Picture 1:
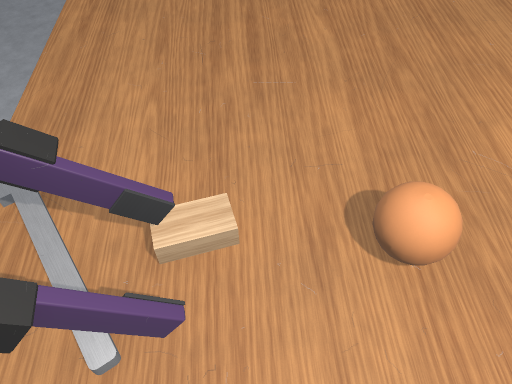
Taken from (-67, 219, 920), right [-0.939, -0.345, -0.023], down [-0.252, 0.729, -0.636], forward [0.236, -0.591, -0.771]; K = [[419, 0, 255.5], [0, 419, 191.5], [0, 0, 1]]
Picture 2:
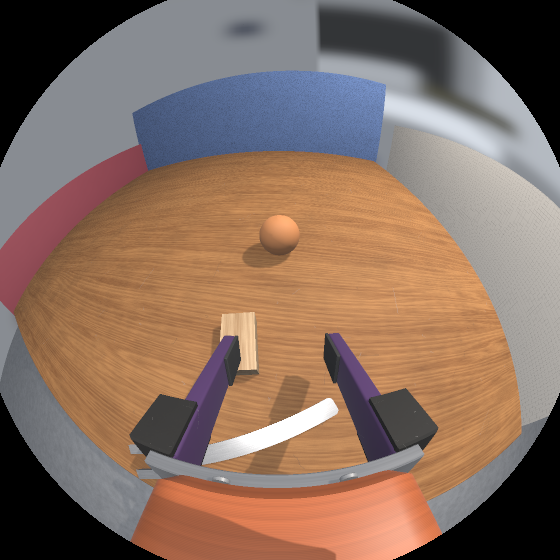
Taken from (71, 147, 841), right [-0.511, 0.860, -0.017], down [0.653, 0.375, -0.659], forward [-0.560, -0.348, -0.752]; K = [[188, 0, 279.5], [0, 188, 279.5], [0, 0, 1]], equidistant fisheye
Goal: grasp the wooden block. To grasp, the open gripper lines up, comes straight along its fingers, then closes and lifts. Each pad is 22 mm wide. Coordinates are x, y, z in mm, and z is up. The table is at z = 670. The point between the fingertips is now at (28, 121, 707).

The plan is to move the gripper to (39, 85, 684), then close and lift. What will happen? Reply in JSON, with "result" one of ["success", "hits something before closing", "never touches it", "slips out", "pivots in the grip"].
{"result": "success"}
